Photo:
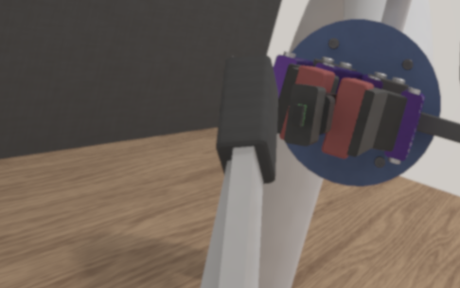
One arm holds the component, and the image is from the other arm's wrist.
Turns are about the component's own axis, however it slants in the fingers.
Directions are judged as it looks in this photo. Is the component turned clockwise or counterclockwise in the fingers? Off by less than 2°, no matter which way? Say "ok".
Counterclockwise
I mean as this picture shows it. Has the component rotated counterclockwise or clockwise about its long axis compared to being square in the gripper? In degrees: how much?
Counterclockwise, 7°
